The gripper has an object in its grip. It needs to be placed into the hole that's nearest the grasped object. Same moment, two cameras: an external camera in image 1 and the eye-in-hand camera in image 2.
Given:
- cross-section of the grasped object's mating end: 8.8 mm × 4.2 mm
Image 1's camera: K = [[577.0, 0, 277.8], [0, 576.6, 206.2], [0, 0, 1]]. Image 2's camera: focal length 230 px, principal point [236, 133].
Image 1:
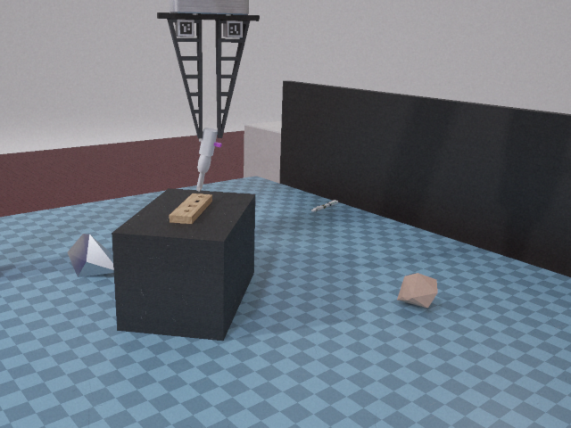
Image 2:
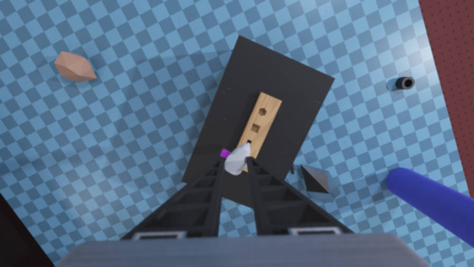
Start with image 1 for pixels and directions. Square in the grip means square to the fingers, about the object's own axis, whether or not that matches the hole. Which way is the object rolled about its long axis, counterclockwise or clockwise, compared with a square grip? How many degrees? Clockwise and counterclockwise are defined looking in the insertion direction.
Unclear from this view: probably between 33° clockwise and 2° clockwise. I'd look again from closer, or from another side.
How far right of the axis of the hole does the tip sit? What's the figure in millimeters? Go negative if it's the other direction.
2
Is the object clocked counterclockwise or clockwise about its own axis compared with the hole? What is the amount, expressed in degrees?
Can't tell exactly from this view: somewhere between 13° clockwise and 18° counterclockwise. I'd look again from closer, or from another side.
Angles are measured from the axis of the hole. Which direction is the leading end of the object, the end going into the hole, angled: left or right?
left
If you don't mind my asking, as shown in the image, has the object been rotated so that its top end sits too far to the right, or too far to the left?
Its top end sits 11° too far to the right.
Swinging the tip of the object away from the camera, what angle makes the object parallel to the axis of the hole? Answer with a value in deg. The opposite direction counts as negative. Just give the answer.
-4
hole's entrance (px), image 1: [197, 201]
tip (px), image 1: [199, 190]
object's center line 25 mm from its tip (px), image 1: [203, 169]
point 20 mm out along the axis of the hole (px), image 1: [197, 184]
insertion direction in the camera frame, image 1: [-0.03, 0.96, 0.29]
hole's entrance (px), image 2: [248, 143]
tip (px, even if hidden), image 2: [246, 147]
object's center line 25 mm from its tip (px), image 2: [243, 152]
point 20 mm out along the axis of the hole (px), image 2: [249, 149]
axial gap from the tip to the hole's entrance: 13 mm
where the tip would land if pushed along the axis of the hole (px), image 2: [246, 144]
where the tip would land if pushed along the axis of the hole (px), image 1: [199, 201]
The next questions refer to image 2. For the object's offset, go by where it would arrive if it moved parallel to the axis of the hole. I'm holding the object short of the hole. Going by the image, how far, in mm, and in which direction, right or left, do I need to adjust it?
2 mm, right
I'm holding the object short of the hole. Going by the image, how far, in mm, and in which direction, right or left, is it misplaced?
2 mm, left
